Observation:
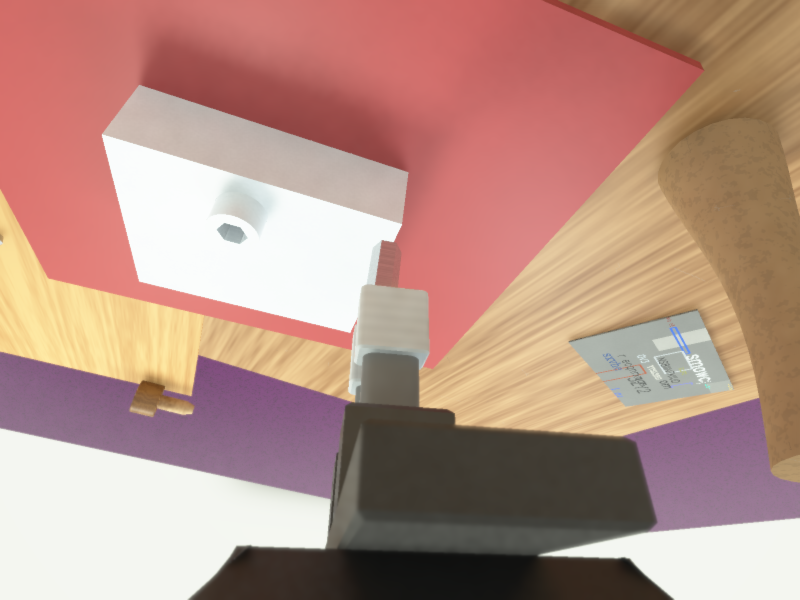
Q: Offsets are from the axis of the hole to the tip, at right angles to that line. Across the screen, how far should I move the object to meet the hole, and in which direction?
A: 40.7 mm to the left
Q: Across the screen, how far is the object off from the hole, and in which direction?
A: 40.7 mm to the right
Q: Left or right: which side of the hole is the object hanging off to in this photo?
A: right
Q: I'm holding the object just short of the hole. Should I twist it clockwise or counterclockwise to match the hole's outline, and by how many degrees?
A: Clockwise, 9 degrees.
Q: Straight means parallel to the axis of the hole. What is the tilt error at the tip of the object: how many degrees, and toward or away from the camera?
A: 5° away from the camera
